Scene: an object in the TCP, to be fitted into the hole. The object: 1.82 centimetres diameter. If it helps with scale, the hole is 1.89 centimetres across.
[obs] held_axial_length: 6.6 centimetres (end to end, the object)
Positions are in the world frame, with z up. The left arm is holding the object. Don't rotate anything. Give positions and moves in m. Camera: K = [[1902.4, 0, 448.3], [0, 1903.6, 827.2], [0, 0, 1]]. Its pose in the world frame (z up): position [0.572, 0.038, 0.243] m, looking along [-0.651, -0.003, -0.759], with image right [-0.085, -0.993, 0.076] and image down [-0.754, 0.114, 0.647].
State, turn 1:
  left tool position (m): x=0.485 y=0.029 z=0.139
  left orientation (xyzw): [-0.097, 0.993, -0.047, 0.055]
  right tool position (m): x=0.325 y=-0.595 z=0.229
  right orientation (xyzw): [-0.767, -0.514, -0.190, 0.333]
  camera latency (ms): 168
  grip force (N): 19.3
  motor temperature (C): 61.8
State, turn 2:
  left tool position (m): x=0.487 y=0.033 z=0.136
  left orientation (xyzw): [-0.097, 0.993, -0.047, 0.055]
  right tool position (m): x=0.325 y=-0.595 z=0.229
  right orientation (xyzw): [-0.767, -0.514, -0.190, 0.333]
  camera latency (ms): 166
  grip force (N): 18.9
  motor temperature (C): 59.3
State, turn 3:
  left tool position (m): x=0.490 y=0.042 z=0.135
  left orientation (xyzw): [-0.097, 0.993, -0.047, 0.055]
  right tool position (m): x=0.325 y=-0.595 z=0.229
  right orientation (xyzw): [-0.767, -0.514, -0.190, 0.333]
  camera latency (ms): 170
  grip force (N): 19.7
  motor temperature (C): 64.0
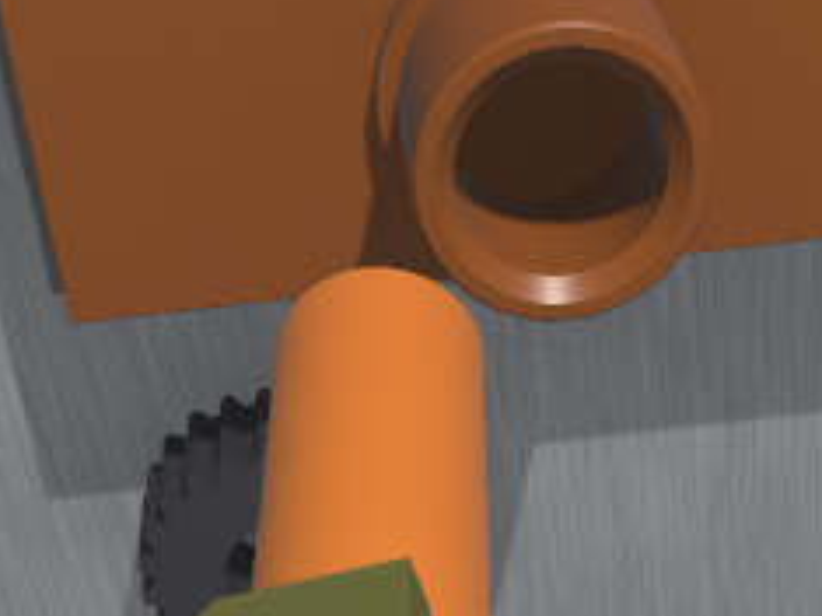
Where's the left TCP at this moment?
x=0.490 y=0.042 z=0.135
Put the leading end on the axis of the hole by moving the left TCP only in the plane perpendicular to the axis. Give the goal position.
x=0.502 y=0.025 z=0.135
